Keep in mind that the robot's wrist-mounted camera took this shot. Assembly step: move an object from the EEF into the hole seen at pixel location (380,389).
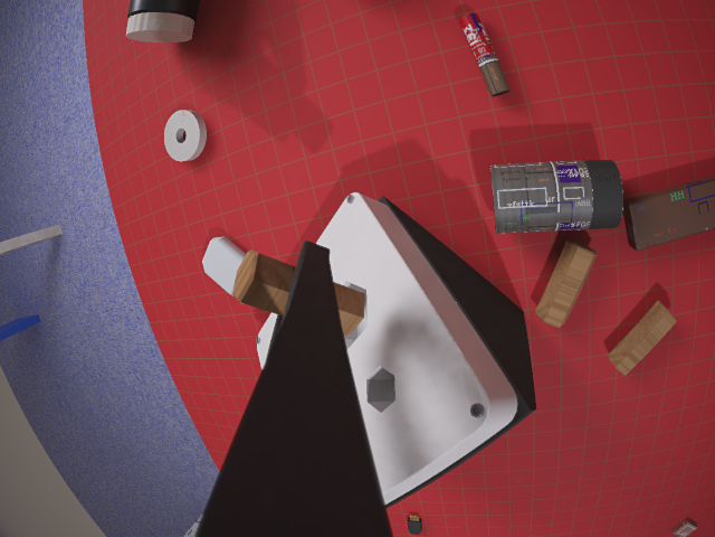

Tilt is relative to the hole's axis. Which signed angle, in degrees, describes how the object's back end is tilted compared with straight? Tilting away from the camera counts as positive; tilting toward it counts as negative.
+3°

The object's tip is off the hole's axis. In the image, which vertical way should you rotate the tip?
Up

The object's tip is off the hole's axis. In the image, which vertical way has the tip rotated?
Down

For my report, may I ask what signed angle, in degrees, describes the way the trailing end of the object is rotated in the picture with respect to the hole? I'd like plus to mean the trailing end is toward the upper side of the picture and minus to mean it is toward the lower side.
+7°

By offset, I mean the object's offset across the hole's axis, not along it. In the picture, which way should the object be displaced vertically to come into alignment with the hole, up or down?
Down

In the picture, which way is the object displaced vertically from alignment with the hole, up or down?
Up

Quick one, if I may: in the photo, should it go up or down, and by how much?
Down, 28.6 mm

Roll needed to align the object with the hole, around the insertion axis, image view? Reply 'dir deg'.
cw 3

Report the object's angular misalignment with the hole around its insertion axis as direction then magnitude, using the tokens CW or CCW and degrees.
CCW 3
